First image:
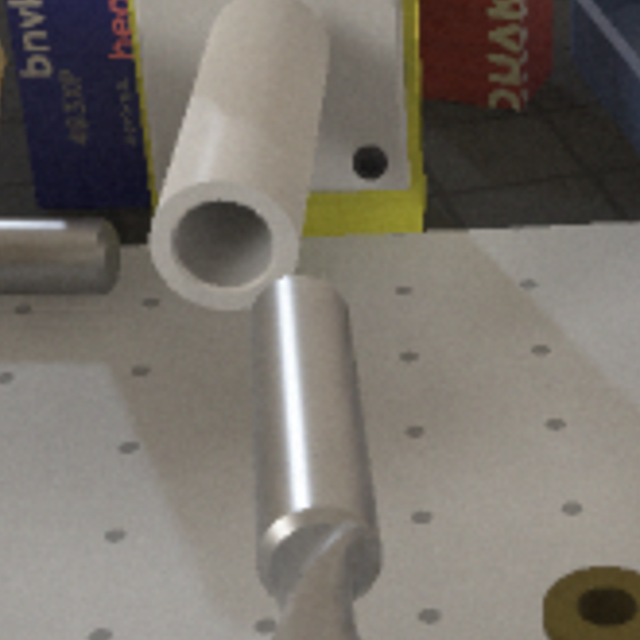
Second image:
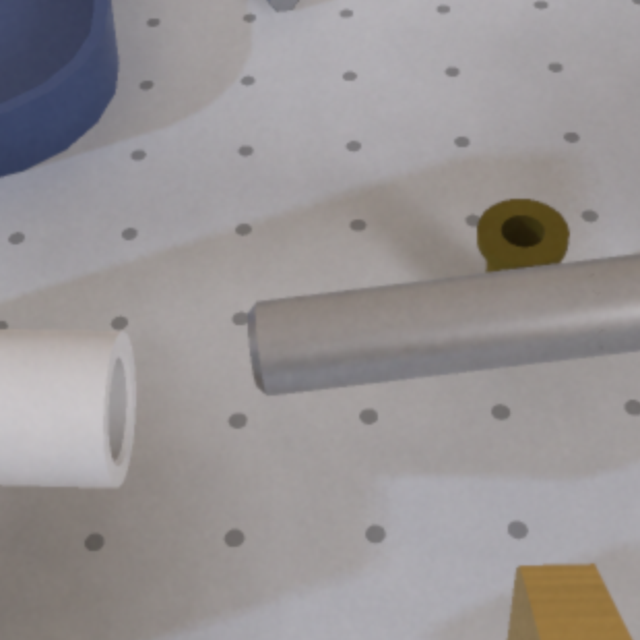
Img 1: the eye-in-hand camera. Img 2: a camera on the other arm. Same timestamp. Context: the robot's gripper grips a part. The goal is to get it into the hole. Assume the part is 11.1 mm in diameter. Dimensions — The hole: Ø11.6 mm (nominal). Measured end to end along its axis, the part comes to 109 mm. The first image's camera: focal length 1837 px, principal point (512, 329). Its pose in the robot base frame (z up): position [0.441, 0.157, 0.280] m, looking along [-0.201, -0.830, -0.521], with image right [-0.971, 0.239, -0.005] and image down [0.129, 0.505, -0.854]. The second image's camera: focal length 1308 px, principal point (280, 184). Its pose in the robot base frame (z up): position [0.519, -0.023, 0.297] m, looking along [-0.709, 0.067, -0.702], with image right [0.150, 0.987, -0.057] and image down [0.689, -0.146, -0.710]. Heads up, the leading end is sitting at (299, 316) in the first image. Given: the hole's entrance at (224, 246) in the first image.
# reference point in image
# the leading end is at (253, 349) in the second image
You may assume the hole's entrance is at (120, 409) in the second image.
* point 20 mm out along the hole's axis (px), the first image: (203, 336)
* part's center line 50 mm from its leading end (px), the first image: (320, 572)
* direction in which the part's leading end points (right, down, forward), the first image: [-0.14, -0.45, 0.88]
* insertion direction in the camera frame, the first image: [-0.02, -0.52, 0.85]
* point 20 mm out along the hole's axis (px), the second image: (297, 412)
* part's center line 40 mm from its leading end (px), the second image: (594, 307)
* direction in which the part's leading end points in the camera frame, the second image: [-0.99, 0.13, 0.06]
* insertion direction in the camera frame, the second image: [-1.00, -0.01, 0.09]
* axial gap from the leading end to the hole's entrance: 0.0141 m
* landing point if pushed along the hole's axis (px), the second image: (134, 347)
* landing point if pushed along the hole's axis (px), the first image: (308, 255)

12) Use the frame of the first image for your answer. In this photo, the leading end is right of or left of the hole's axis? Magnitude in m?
right, 0.0098 m

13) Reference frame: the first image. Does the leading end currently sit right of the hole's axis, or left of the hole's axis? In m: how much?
right, 0.0098 m

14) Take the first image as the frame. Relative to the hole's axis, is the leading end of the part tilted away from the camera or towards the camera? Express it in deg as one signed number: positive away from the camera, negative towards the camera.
6

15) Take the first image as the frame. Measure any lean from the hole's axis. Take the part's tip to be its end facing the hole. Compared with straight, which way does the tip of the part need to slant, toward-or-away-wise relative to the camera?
Toward the camera

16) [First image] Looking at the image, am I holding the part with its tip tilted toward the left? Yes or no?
Yes

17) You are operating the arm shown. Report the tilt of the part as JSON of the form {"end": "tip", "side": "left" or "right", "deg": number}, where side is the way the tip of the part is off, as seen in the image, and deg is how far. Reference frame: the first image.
{"end": "tip", "side": "left", "deg": 6}

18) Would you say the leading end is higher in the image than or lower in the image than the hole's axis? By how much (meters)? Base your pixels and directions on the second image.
higher, 0.0070 m

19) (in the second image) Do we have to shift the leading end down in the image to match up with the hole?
yes
